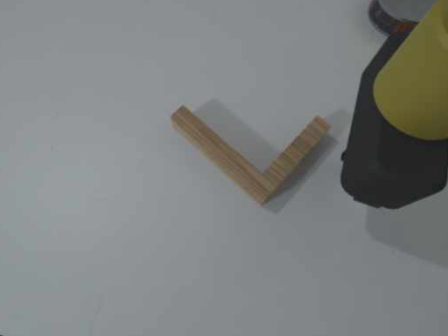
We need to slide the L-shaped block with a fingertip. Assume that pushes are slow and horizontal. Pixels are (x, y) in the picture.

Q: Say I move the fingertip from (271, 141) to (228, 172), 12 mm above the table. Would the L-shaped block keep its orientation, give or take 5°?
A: Yes
